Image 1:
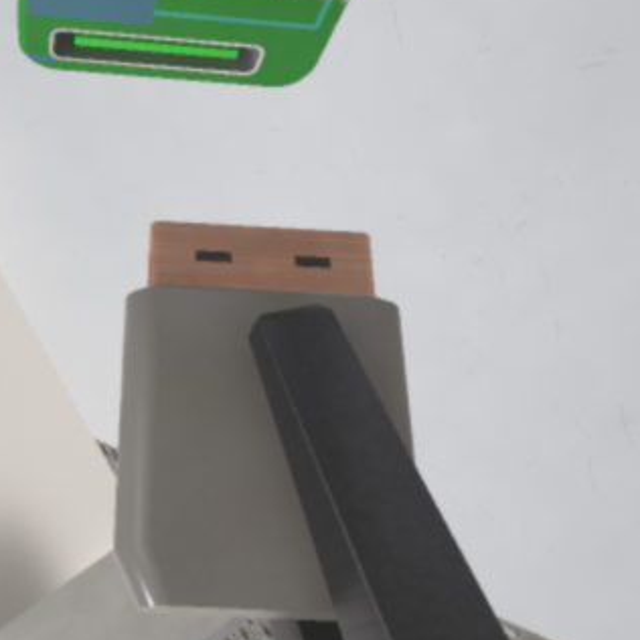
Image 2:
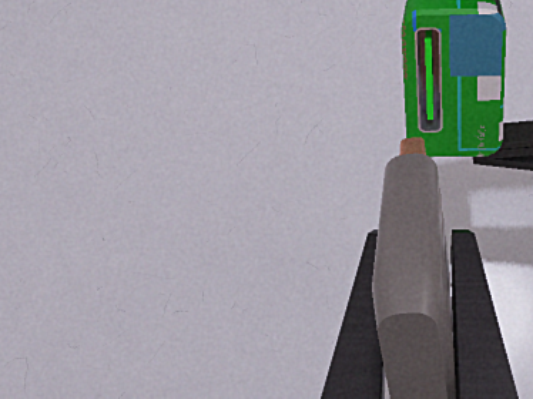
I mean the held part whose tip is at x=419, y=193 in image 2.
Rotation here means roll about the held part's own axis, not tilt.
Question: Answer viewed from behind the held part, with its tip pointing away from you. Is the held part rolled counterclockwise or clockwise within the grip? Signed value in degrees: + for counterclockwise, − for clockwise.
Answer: 7

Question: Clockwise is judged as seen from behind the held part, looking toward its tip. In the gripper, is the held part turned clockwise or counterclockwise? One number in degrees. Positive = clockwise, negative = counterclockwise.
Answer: -7

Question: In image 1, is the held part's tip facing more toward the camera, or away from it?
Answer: away
